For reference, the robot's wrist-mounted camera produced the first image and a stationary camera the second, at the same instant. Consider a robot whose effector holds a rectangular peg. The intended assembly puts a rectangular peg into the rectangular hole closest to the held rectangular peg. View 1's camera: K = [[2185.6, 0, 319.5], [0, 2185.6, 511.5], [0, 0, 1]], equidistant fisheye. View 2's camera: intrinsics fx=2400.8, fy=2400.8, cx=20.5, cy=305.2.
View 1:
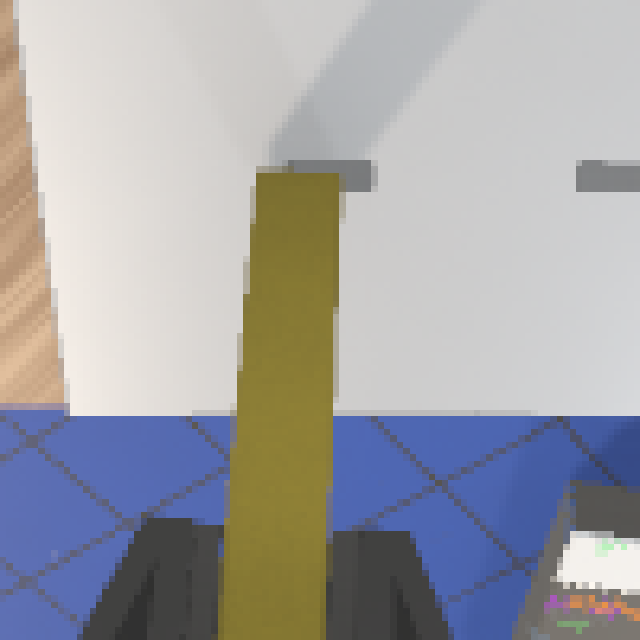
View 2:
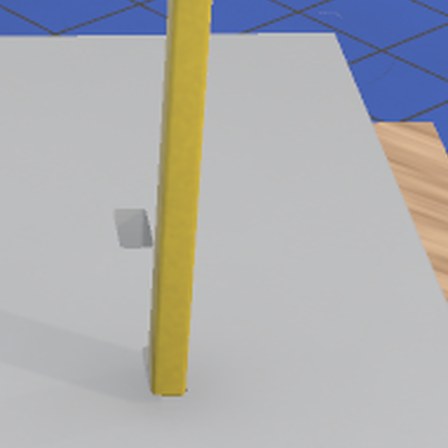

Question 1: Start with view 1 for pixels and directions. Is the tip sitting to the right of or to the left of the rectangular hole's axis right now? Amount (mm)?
left, 2.8 mm

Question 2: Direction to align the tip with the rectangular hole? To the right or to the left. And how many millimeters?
right, 2.8 mm

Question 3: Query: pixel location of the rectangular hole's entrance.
[329, 176]

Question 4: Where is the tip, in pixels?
[298, 183]

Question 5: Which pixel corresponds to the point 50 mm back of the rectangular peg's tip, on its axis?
[274, 576]

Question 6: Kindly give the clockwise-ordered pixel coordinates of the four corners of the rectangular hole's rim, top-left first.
[283, 161], [373, 160], [374, 192], [285, 192]

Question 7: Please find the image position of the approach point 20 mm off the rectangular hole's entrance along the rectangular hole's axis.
[323, 313]

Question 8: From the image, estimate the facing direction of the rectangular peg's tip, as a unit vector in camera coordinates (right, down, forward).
[0.03, -0.70, 0.71]

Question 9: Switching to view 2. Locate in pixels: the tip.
[166, 373]

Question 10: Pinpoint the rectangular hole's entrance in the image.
[164, 369]

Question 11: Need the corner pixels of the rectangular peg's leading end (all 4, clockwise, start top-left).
[148, 350], [181, 351], [185, 398], [150, 397]

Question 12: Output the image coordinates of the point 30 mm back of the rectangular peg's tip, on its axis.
[184, 89]

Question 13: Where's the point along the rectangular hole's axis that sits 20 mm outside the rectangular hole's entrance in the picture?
[175, 186]

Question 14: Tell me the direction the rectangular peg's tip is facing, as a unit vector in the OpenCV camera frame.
[-0.02, 0.85, 0.53]

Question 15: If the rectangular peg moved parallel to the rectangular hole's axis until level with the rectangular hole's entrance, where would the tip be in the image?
[165, 385]

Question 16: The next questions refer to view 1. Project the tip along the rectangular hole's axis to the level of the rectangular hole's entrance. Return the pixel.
[298, 175]
